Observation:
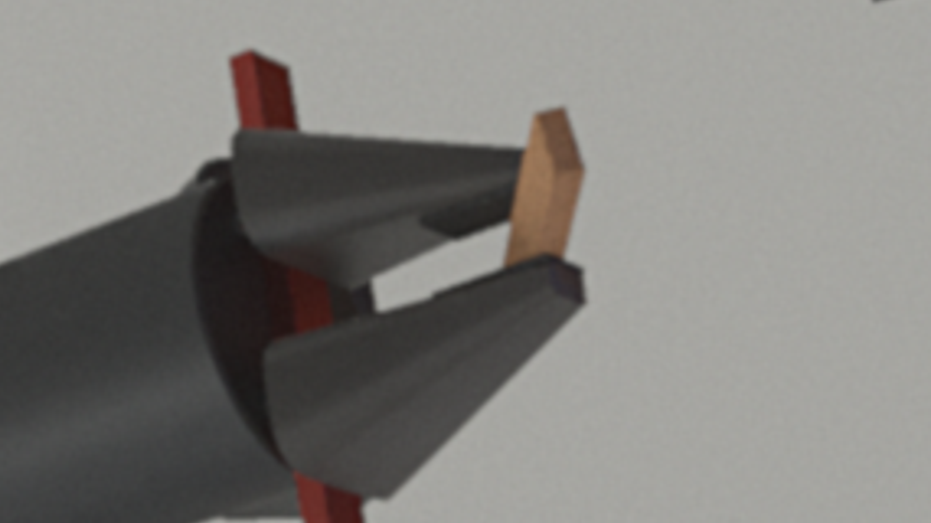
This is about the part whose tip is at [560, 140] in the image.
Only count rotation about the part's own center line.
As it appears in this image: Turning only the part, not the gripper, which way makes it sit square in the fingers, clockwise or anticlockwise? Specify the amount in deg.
6° clockwise
